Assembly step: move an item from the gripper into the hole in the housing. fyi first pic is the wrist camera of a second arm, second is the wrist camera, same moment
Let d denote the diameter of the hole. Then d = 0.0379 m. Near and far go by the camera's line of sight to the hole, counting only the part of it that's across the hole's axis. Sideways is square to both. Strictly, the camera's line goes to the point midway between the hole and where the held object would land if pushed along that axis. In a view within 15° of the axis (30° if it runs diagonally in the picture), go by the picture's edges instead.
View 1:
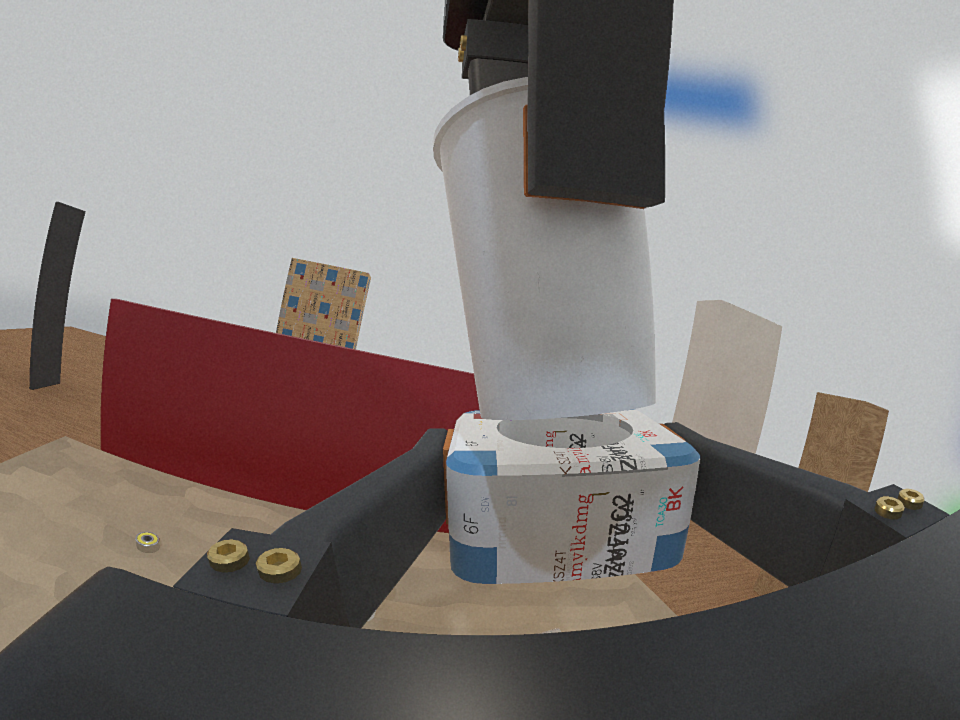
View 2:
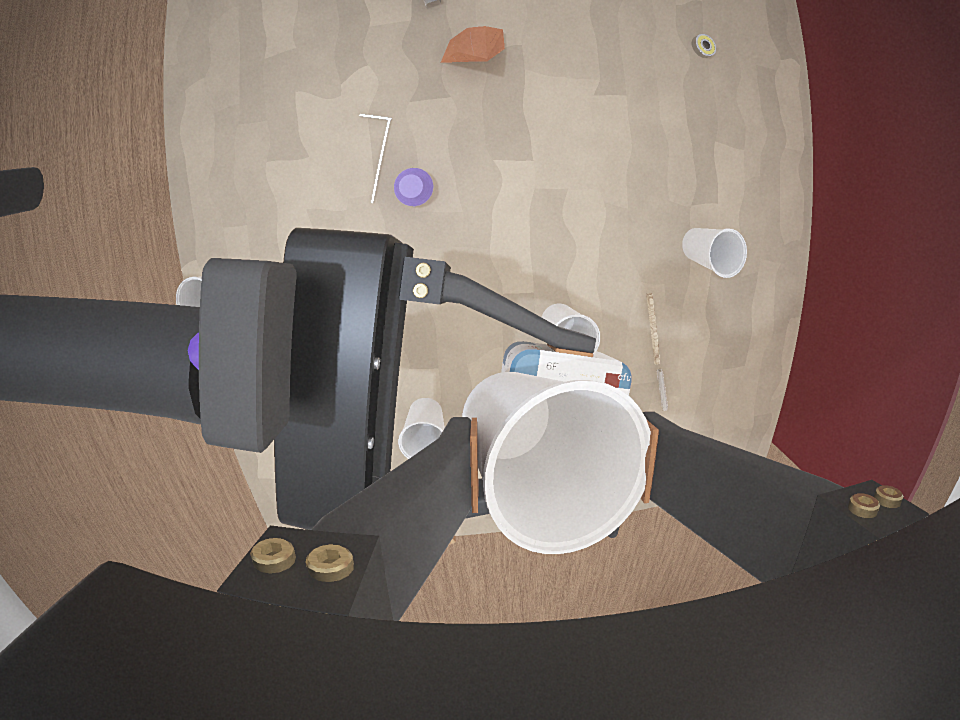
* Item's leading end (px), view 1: (568, 409)
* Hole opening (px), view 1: (565, 426)
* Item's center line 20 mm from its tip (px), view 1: (559, 310)
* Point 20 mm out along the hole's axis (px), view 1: (566, 354)
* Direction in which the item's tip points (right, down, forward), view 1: [0.08, 0.99, -0.07]
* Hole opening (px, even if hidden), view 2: (572, 428)
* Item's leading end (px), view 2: (507, 417)
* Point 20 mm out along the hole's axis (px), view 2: (585, 445)
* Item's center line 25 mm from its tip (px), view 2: (529, 435)
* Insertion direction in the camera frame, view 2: [-0.04, -0.16, 0.99]
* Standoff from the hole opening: 12.0 mm
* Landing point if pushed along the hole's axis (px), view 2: (504, 408)
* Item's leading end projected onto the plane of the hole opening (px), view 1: (566, 466)

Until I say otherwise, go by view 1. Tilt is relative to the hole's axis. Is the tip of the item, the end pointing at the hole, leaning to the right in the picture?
Yes

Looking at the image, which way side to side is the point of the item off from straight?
Right

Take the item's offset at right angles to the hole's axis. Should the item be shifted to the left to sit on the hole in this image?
Yes

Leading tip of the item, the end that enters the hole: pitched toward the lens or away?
Toward the lens

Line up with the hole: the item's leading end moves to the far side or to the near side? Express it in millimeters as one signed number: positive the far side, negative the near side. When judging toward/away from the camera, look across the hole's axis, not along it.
30.7

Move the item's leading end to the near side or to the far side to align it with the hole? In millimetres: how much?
30.7 mm to the far side
